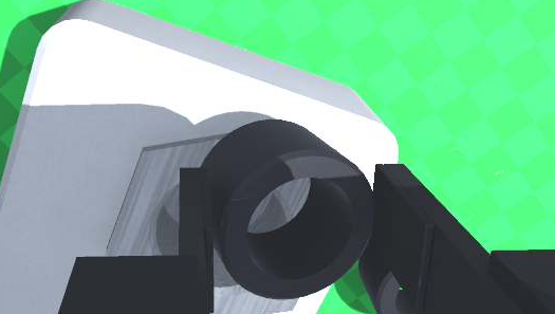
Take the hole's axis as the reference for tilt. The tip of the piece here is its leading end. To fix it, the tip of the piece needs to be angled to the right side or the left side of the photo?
It needs to be angled to the right side.

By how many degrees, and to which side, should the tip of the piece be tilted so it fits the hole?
14° to the right

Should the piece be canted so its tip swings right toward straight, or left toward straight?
Right

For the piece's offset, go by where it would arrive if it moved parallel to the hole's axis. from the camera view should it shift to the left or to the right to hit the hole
to the left

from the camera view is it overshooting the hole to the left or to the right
to the right

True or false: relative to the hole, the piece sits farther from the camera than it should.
False

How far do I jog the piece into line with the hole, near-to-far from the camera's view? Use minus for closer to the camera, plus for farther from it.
+13 mm
